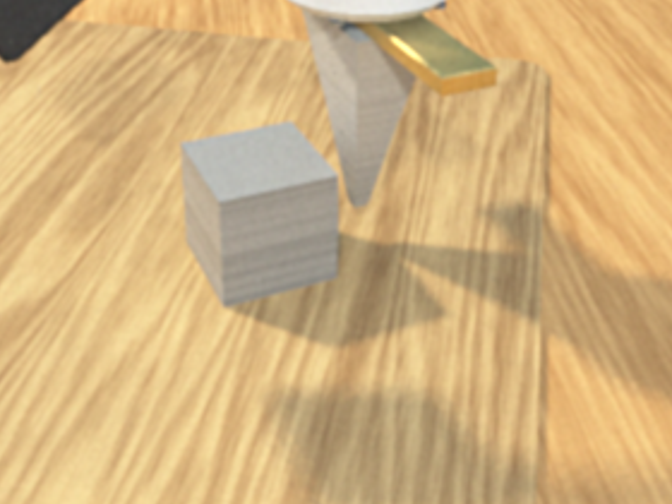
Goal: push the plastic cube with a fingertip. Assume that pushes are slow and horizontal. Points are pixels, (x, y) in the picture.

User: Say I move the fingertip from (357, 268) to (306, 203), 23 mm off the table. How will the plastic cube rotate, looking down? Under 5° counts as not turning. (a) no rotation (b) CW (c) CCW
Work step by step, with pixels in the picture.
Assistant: In the picture, it goes mostly up.
The center of mass is at (258, 210). Projected to the push's height, it's at (258, 203).
The push's line passes right of the center of mass.
Pushing up, right of the center of mass, turns it counterclockwise.
Answer: c
